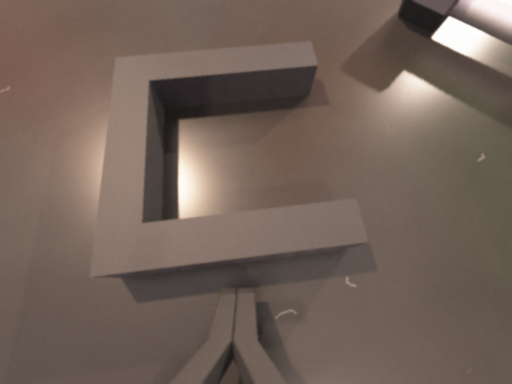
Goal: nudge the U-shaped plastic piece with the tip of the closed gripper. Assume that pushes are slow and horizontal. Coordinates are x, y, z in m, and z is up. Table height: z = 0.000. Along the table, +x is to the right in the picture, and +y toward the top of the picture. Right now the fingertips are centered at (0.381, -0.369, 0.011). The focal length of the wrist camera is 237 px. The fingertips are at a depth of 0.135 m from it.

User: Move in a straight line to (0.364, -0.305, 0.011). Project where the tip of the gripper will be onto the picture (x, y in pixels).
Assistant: (214, 192)

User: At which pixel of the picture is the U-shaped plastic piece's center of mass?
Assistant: (202, 149)

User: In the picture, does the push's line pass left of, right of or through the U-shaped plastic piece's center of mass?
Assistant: Through it

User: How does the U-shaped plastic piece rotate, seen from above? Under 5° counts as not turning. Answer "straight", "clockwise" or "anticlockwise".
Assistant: straight
